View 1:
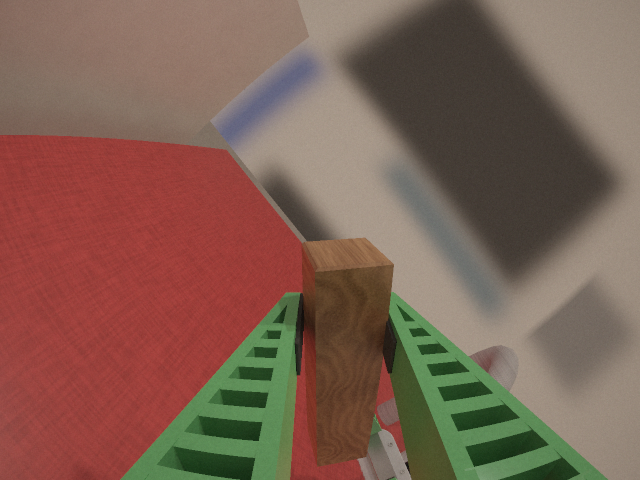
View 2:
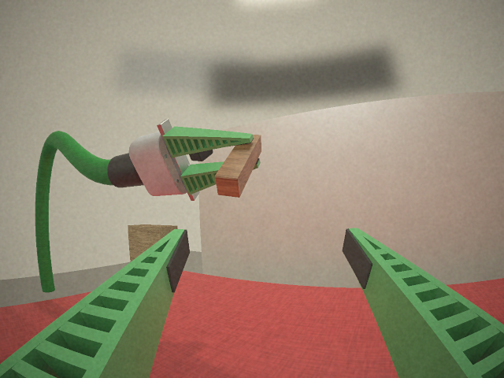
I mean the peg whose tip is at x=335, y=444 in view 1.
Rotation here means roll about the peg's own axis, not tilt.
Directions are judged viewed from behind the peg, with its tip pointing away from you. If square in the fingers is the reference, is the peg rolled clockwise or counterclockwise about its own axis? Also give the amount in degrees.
Counterclockwise, 12°
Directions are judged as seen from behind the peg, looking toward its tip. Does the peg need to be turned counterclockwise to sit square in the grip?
No
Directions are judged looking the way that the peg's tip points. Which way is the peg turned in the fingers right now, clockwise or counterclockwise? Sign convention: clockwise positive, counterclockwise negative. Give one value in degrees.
-12
